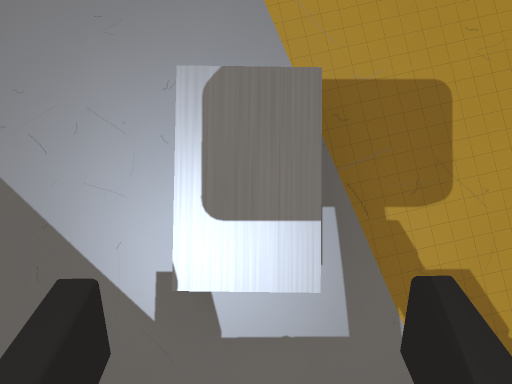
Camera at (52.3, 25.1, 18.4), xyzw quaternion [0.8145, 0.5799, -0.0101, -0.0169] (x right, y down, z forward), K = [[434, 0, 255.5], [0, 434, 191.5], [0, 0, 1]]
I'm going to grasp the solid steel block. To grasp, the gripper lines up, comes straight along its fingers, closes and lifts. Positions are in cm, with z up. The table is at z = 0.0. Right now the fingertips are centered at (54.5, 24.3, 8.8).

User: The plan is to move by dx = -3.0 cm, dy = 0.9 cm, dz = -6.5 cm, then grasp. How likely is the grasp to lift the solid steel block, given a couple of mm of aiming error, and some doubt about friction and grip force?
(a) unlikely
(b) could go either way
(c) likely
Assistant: c
